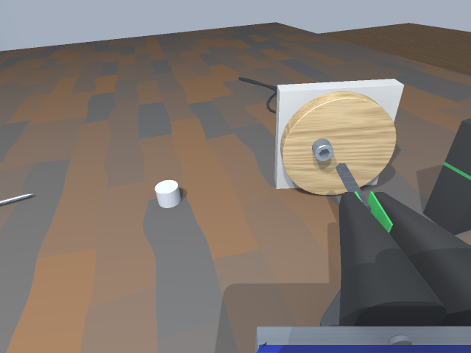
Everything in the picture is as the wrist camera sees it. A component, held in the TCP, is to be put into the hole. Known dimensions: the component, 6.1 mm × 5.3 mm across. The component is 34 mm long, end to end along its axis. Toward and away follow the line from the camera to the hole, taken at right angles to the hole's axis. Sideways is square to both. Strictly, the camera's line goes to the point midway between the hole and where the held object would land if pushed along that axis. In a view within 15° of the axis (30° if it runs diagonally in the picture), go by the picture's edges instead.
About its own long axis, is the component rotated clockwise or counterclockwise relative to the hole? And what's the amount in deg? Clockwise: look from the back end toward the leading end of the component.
3 deg clockwise
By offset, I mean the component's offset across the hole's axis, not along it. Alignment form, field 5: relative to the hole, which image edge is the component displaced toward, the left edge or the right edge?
Right edge
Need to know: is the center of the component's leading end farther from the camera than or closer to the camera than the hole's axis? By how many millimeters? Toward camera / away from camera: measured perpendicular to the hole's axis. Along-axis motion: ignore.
1.0 mm closer
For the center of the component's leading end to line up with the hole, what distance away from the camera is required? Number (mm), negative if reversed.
1.0
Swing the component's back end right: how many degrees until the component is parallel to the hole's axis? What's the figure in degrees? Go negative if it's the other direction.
0
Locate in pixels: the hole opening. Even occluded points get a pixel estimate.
(324, 153)
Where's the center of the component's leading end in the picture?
(341, 167)
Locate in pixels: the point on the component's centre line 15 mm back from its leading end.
(350, 184)
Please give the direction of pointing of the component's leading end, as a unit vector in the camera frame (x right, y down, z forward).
[0.00, -0.57, 0.82]
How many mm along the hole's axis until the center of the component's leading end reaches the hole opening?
19.5 mm
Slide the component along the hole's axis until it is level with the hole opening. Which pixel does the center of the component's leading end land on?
(330, 148)
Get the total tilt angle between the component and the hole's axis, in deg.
0
